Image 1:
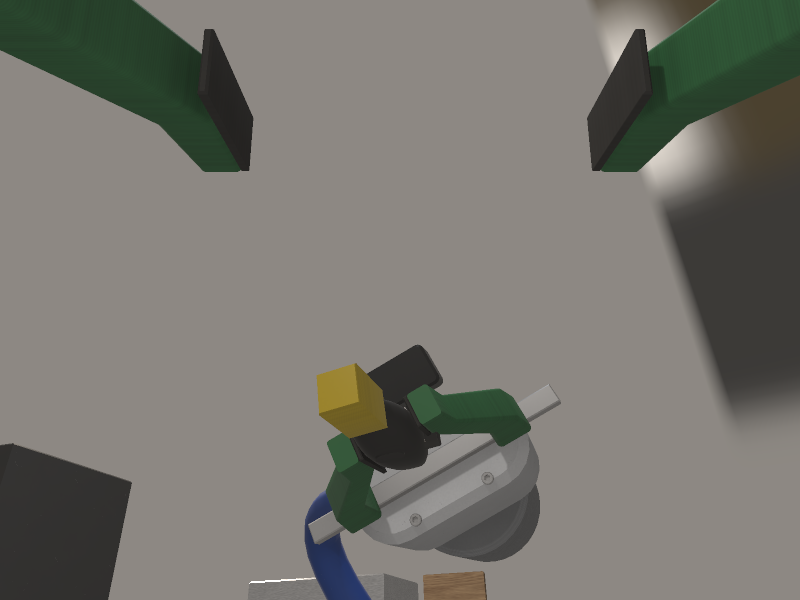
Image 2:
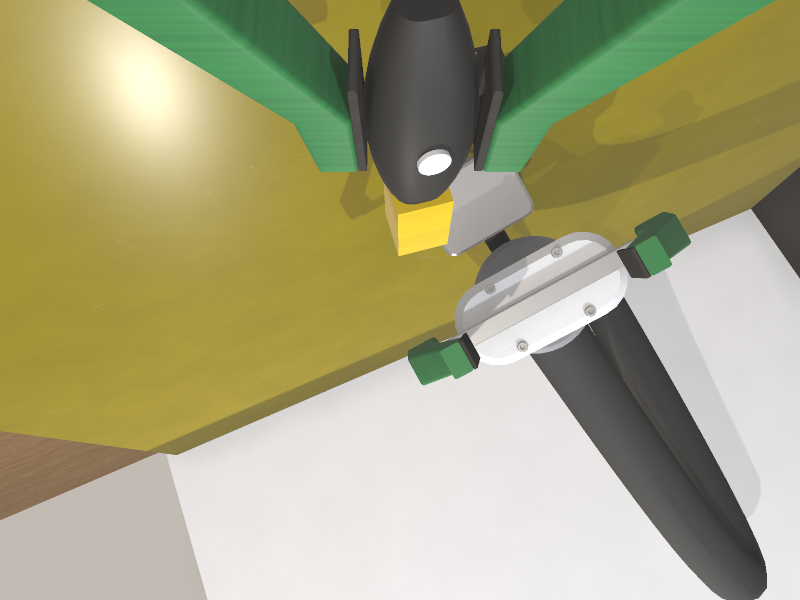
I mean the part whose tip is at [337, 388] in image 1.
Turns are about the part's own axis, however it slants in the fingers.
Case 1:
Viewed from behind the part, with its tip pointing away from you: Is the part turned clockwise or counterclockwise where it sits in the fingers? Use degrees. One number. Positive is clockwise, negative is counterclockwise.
-16

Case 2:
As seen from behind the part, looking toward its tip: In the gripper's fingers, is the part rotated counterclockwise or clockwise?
counterclockwise
